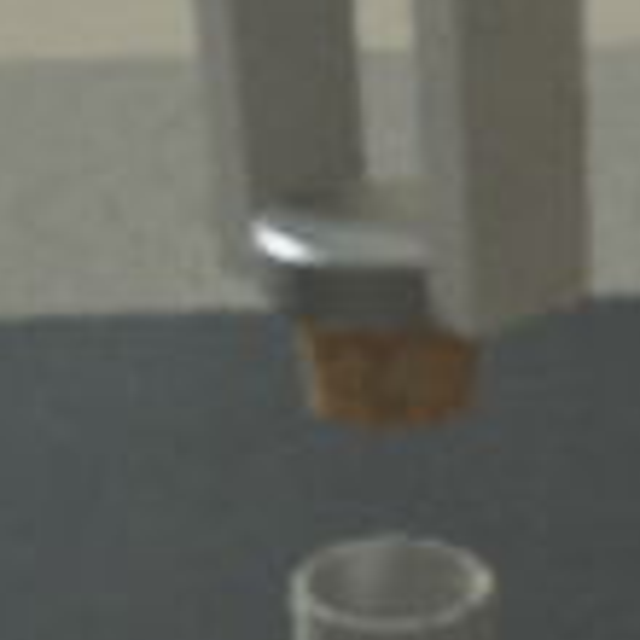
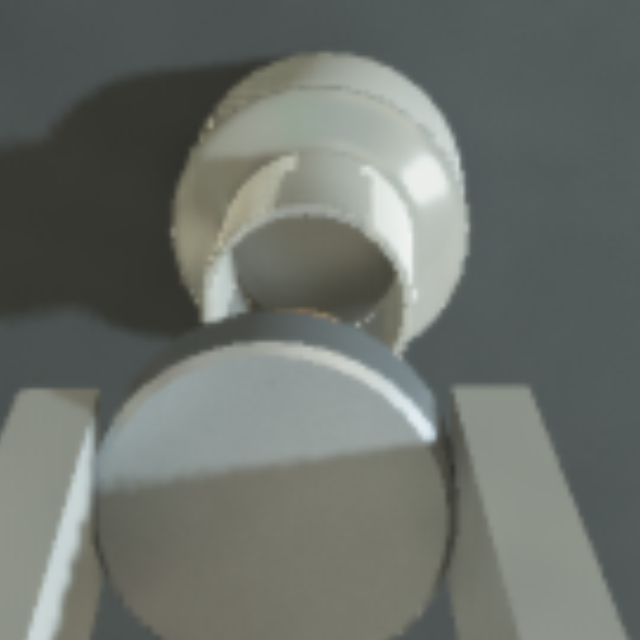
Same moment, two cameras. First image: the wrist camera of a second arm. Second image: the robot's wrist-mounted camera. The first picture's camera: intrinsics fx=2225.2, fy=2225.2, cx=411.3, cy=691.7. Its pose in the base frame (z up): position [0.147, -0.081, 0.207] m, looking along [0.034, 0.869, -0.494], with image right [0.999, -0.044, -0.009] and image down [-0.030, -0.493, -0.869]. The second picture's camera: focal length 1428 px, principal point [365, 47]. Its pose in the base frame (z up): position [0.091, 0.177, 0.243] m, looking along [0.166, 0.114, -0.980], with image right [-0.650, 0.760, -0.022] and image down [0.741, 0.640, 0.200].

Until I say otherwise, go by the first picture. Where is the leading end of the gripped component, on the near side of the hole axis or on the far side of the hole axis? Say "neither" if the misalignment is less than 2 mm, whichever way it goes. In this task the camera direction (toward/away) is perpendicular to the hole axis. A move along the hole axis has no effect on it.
neither
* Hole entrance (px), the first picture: [393, 580]
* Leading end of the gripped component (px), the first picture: [390, 398]
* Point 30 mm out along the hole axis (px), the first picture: [390, 392]
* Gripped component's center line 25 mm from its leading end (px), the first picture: [389, 228]
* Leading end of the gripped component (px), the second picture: [291, 400]
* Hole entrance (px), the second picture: [307, 307]
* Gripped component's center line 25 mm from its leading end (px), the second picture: [273, 511]
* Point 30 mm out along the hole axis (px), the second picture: [291, 404]
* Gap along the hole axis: 29 mm
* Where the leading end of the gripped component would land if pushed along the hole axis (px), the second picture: [306, 307]
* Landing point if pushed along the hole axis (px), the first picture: [393, 580]
